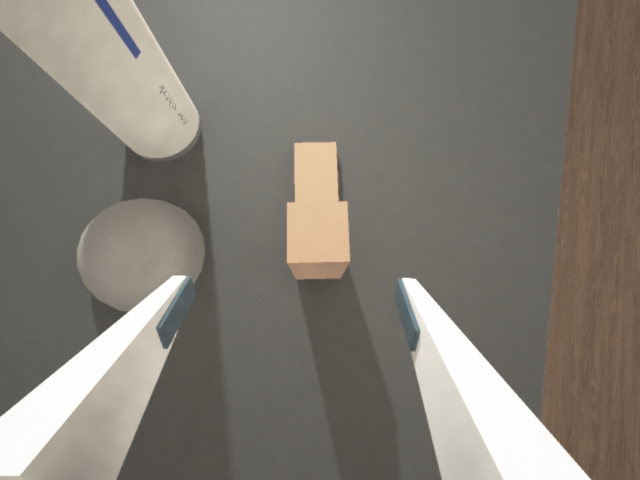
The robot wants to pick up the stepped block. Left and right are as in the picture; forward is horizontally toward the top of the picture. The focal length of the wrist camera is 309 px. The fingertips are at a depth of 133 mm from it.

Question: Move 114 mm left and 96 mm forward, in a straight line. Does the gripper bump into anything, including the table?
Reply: Yes

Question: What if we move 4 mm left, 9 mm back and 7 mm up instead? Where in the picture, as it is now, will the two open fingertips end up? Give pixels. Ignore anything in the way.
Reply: (174, 307) and (390, 309)

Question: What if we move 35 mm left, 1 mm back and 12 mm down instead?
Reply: (127, 289) and (314, 291)

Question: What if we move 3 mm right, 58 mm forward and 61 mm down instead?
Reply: (242, 207) and (372, 209)

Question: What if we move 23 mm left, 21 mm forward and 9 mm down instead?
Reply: (157, 243) and (340, 245)
